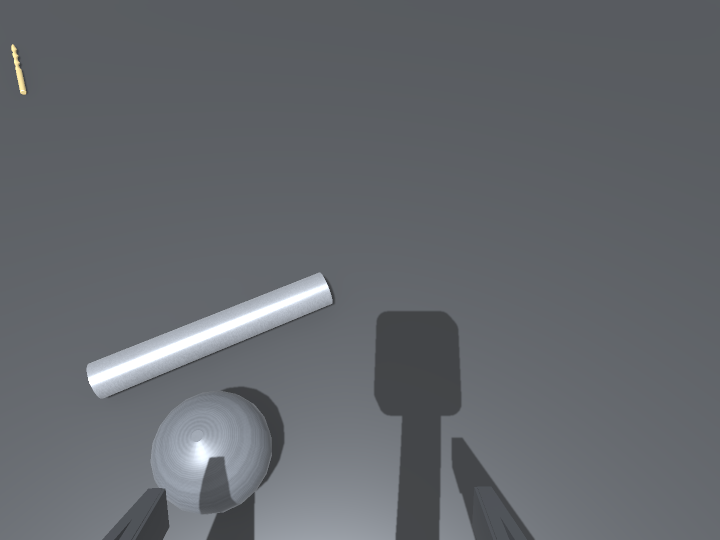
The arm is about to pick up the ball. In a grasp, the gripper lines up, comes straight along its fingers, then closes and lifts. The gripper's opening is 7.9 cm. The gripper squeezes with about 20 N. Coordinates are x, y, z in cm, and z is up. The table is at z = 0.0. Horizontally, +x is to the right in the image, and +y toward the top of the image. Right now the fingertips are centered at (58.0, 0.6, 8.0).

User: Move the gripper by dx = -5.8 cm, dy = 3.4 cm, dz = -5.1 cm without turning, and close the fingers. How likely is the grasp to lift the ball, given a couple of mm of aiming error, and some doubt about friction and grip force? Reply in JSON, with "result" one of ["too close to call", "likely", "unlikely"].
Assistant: {"result": "likely"}

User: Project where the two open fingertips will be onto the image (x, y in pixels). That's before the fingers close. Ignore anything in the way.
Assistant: (79, 426) and (284, 425)
